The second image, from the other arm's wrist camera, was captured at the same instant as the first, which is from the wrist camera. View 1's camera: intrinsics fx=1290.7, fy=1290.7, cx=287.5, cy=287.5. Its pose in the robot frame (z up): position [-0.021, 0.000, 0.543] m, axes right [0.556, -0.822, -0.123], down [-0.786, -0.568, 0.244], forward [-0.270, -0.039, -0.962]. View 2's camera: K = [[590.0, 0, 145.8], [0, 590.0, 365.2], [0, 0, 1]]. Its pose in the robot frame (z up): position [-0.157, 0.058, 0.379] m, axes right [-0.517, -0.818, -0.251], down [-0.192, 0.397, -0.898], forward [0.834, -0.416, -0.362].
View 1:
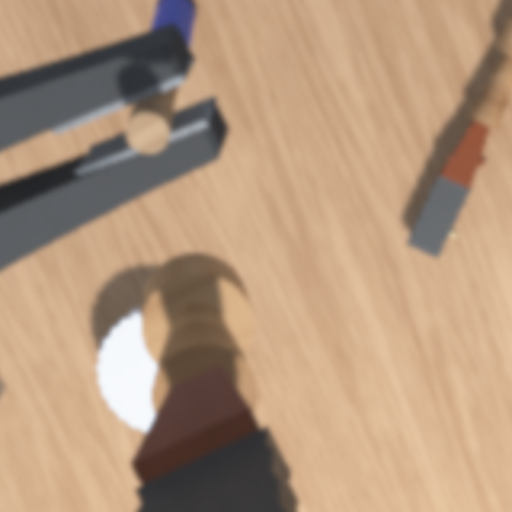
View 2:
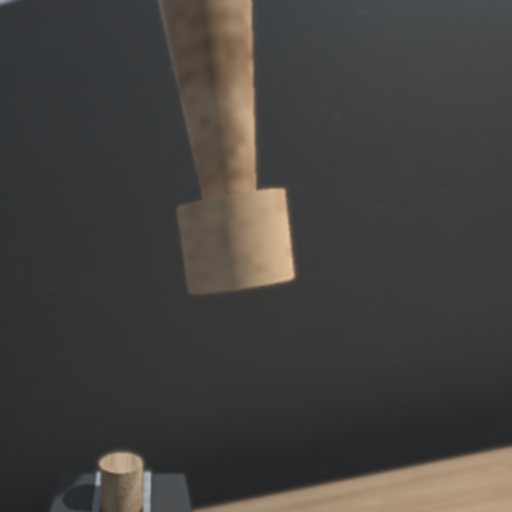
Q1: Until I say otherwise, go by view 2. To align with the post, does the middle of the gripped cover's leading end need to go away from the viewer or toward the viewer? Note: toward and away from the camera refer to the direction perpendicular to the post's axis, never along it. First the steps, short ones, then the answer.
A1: View 2: leading end at (240, 286), post at (120, 462)
View 1: leading end at (195, 303), post at (147, 133)
Let g be the gap along the axis, d the offset away from view 2's camera, and s the offset to the right in view 2
s ≈ 19.2 mm
In view 2 it looks 26.7 mm out along the axis: 0.88 g + 0.48 d - 0.05 s = 26.7
In view 1 it looks 13.0 mm across the axis (right is positive): 0.8 d + 0.59 s = 13.0
Solving: g = 30.3 mm, d = 2.1 mm
Answer: Toward
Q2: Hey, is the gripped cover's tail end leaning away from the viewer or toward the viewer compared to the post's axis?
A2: Away
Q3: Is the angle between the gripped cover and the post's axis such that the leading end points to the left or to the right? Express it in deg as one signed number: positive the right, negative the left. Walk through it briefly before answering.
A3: Leading end at (240, 286)
30 mm back along its center line: (215, 84)
If it were straight, that would be at (250, 74)
The difference has a component of 32.7 px to the left
At about 7.0 px/mm, that's 32.7 / 7.0 = 4.7 mm
Its tail end leans asin(4.7 / 30) = 9° that way, so its leading end points to the right
Answer: 9
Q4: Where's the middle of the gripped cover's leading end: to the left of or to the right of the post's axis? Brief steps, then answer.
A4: Leading end at (240, 286), post at (120, 462)
Gap along the axis ≈ 30.4 mm
Pushed straight on, it lands at (232, 459)
Its miss has a component of 111.3 px to the right
Scale that way ≈ 5.78 px/mm
Offset = 111.3 / 5.78 = 19.3 mm
Answer: Right
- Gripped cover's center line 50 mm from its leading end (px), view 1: (206, 416)
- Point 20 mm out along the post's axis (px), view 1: (137, 176)
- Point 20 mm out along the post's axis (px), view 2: (118, 352)
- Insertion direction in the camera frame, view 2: [0.01, 0.94, 0.33]
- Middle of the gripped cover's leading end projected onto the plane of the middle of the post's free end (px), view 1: (202, 225)
